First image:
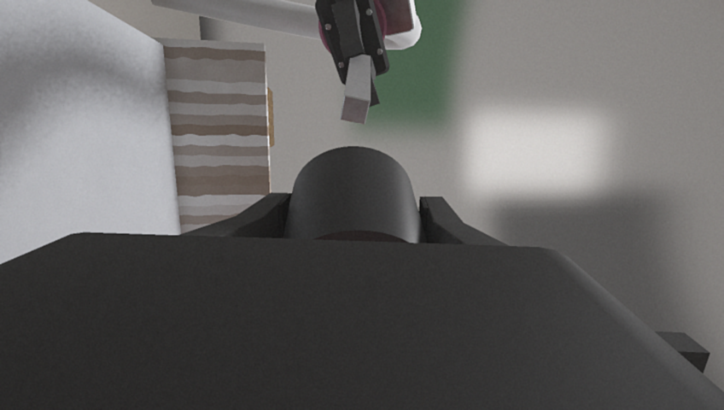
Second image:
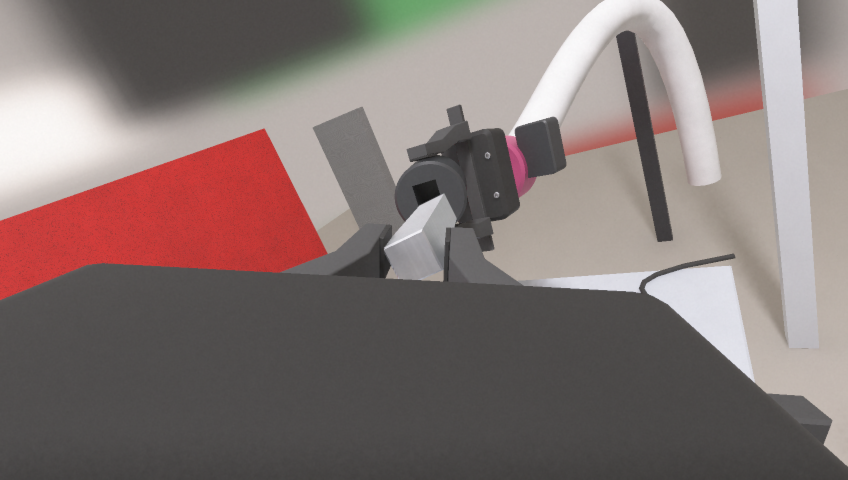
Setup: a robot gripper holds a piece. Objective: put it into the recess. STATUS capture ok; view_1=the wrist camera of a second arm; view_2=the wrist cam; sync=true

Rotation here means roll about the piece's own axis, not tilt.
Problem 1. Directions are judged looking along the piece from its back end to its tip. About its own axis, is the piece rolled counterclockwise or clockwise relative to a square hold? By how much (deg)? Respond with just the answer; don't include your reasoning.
29° counterclockwise

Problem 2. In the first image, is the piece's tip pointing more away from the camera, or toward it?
toward
